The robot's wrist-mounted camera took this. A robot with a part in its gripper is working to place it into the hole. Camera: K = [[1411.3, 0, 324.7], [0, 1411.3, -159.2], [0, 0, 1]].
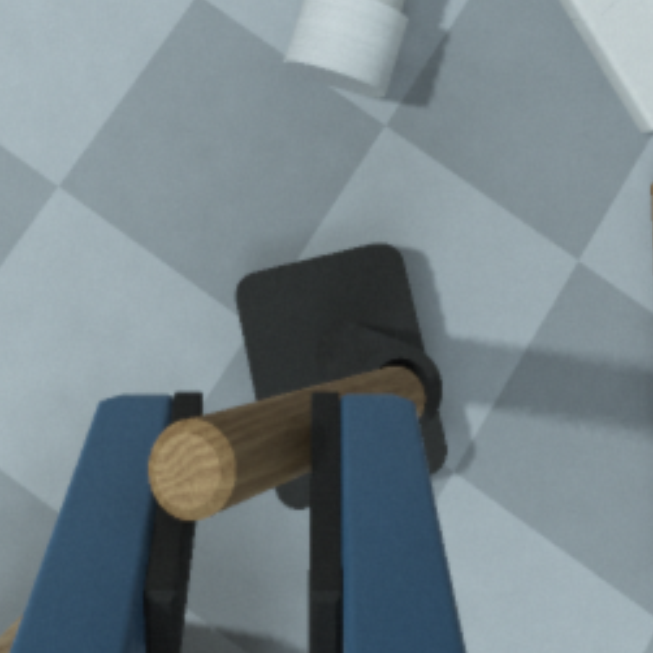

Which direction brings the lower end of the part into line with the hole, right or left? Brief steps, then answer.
Tip at (397, 397), hole at (400, 388)
Gap along the axis ≈ 10.8 mm
Pushed straight in, it lands at (385, 389)
Its miss has a component of 15.6 px left
Scale that way ≈ 8.09 px/mm
Offset = 15.6 / 8.09 = 1.9 mm
Answer: Right
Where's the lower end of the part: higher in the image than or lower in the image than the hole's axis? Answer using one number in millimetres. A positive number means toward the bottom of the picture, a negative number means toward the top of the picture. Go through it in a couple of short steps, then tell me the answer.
Tip at (397, 397), hole at (400, 388)
Gap along the axis ≈ 10.8 mm
Pushed straight in, it lands at (385, 389)
Its miss has a component of 0.1 px toward the bottom of the picture
Scale that way ≈ 8.72 px/mm
Offset = 0.1 / 8.72 = 0.0 mm
Answer: 0.0
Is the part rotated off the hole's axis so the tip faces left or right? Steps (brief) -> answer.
Tip at (397, 397)
50 mm back along its center line: (256, 446)
If it were straight, that would be at (483, 455)
The difference has a component of 221.3 px left
At about 12.12 px/mm, that's 221.3 / 12.12 = 18.3 mm
Its tail end leans asin(18.3 / 50) = 21° that way, so its tip points right
Answer: Right
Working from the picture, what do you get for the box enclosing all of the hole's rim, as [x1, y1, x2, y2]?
[372, 358, 429, 419]
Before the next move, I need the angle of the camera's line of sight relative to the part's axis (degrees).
14
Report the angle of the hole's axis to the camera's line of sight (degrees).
9
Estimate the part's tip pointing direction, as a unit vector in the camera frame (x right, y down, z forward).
[0.28, 0.28, 0.92]
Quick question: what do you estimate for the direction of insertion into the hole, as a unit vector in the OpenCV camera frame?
[-0.09, 0.28, 0.96]
